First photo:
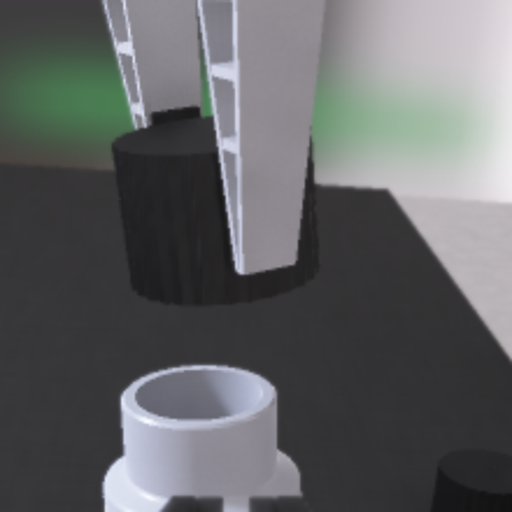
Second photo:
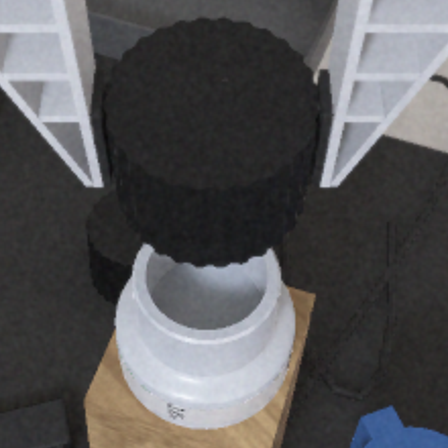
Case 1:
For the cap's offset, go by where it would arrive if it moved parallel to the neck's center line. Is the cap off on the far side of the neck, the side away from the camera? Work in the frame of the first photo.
Yes
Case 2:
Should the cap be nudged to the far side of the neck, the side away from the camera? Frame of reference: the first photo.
No
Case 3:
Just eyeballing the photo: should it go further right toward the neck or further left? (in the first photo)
It should go further left.
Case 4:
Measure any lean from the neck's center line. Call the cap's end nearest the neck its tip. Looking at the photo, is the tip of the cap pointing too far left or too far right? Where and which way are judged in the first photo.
It's pointing too far right.
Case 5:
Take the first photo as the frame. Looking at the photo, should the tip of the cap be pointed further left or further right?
It should be pointed further left.
